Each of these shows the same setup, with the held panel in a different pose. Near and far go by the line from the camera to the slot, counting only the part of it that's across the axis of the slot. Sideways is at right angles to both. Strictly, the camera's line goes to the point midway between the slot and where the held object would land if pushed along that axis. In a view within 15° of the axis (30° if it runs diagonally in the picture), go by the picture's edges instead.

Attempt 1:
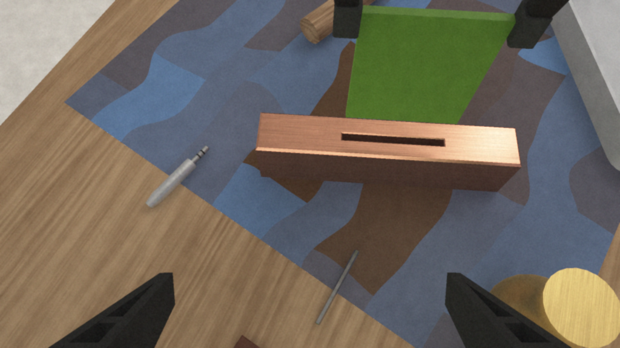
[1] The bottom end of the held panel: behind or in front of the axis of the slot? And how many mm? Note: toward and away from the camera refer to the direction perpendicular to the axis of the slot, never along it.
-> 0.0 mm
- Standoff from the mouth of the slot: 22.1 mm

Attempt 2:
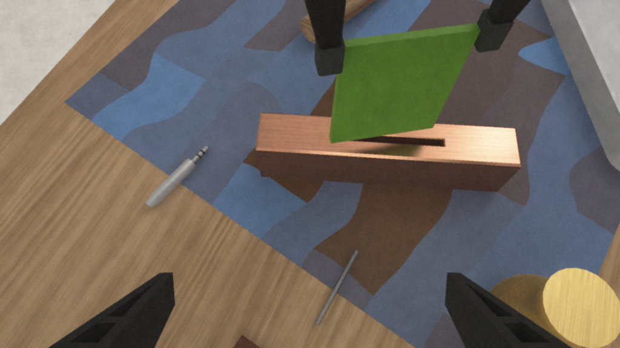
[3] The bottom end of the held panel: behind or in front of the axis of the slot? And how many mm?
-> In front, 4.3 mm
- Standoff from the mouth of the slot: 9.8 mm

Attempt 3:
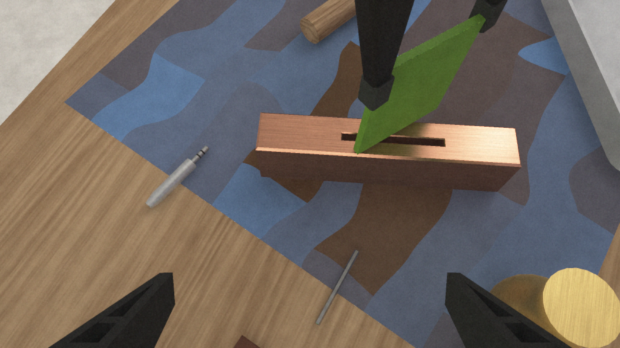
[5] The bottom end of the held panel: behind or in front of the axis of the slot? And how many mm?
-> Behind, 6.8 mm
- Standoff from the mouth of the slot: 0.7 mm

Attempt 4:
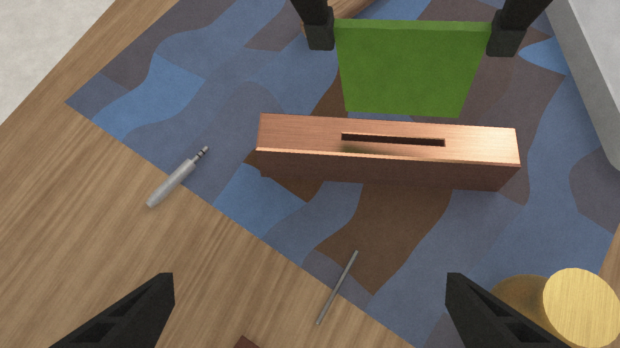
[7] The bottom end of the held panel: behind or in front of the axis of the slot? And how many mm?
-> Behind, 3.4 mm
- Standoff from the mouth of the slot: 22.7 mm

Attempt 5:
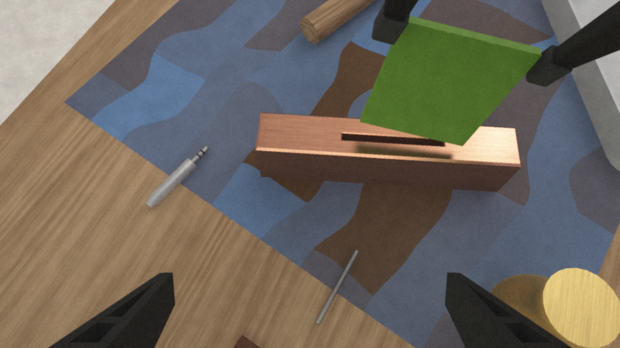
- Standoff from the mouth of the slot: 10.9 mm

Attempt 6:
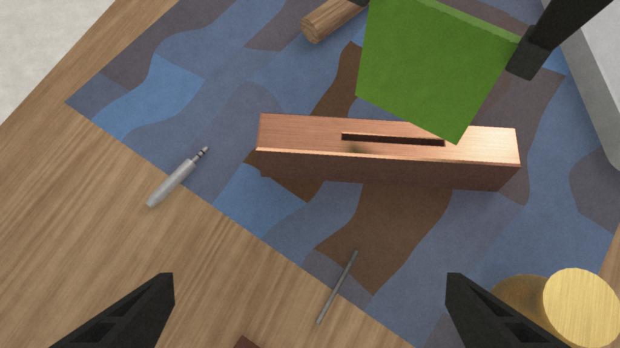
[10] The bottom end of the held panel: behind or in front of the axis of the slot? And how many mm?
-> In front, 1.4 mm
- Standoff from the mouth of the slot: 26.0 mm

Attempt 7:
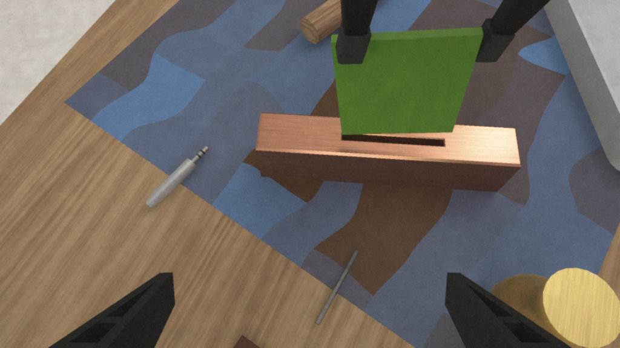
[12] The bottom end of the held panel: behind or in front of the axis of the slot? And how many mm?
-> In front, 3.7 mm
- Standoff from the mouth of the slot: 15.1 mm

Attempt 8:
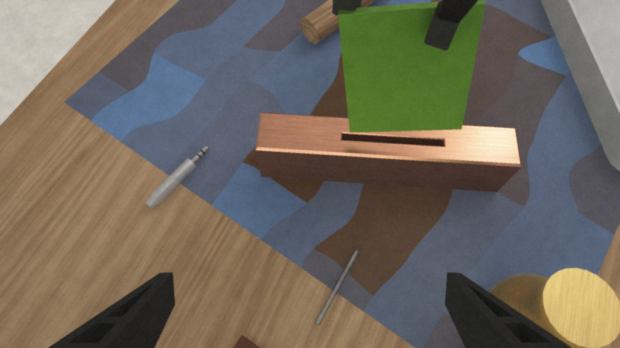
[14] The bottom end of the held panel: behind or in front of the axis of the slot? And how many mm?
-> In front, 1.9 mm
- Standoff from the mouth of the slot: 16.7 mm
